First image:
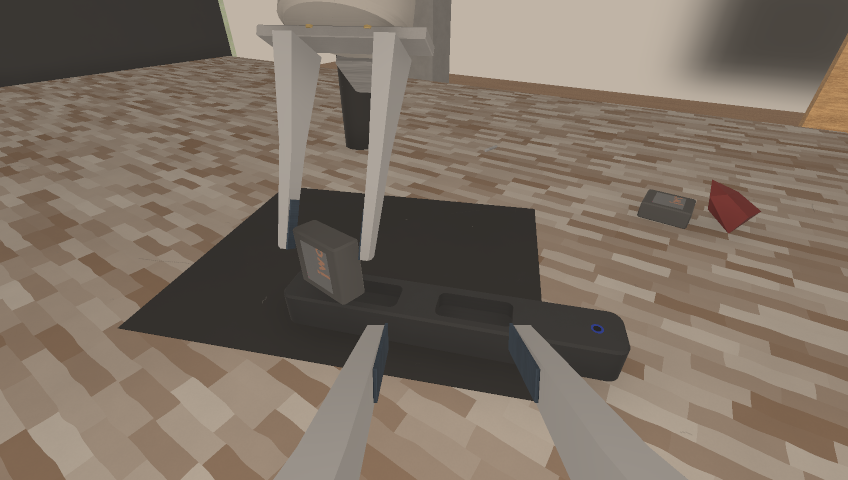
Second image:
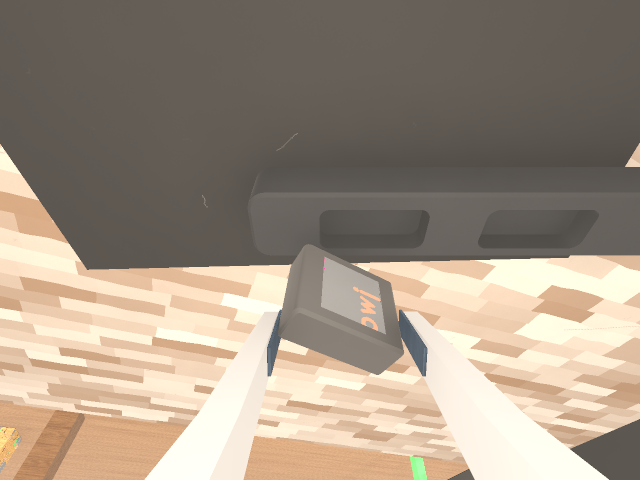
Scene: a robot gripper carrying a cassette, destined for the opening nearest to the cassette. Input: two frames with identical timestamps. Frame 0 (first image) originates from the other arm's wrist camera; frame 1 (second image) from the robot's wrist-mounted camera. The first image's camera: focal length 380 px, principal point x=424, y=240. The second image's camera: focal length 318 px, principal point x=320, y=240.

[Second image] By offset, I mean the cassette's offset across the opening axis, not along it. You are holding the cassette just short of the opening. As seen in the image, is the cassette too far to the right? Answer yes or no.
No
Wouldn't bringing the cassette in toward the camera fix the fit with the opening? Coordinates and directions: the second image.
Yes
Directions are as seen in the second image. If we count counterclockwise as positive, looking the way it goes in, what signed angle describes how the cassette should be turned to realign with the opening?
28.8°
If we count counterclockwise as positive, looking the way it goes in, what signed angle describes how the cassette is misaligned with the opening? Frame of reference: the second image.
-28.8°
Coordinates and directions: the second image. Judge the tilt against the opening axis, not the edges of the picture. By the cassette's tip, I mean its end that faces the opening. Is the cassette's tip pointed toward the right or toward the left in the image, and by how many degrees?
Toward the right, 2.3°
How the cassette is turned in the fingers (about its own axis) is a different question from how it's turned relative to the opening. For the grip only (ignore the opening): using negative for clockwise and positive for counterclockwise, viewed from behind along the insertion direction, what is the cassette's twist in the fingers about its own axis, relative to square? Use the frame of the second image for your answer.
-28.9°
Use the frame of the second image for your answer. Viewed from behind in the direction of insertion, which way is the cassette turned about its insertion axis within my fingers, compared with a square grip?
Clockwise
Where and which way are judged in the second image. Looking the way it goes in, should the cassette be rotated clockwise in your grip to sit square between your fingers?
No
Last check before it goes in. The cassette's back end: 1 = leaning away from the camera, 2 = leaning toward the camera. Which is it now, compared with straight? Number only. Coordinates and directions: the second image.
2
